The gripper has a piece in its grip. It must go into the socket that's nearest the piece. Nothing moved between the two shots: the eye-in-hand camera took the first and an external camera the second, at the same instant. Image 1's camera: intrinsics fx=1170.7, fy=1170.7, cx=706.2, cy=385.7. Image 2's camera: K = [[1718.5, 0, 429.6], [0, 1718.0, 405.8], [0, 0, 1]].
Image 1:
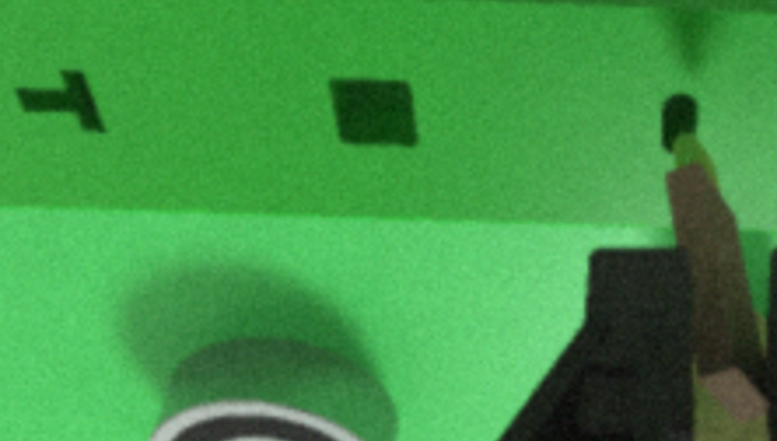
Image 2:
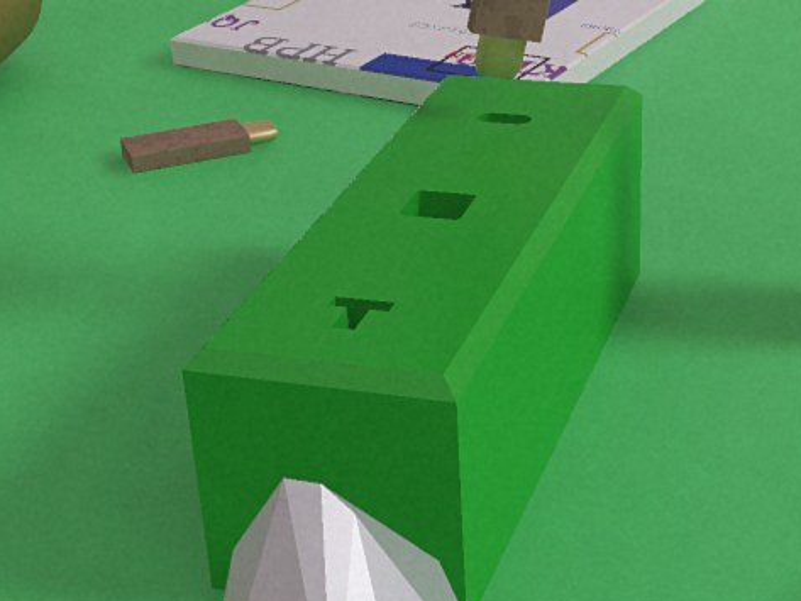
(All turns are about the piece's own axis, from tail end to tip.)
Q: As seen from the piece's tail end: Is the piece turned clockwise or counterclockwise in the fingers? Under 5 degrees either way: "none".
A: Counterclockwise
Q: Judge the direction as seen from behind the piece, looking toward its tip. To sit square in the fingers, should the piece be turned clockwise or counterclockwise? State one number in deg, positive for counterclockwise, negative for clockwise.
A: -22
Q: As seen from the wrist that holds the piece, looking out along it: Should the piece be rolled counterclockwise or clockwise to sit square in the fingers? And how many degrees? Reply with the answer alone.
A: 22 degrees clockwise
